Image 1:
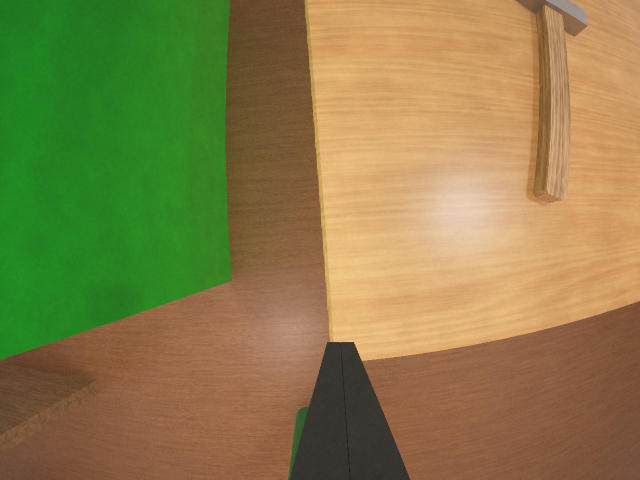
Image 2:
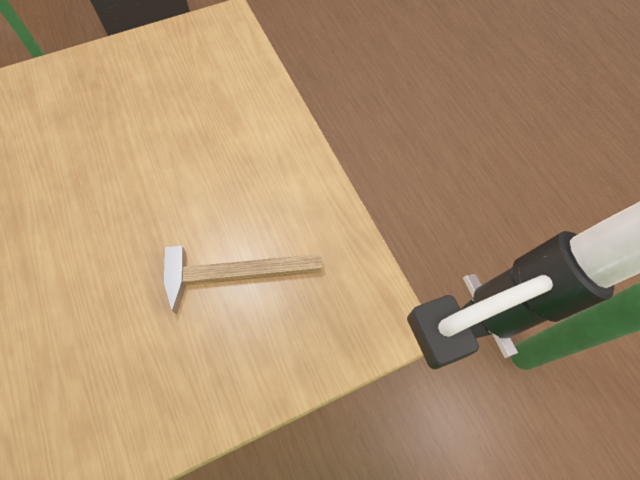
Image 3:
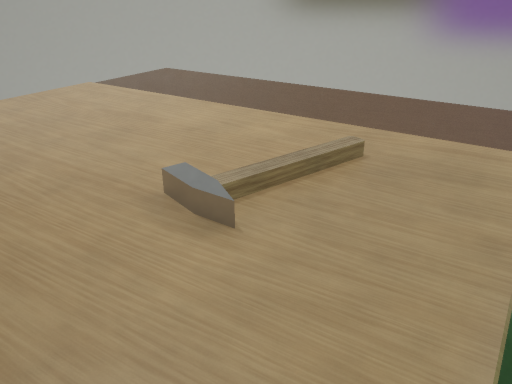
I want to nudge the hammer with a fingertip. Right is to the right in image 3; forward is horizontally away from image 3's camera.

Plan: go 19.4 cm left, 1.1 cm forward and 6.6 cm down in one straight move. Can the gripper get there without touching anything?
No
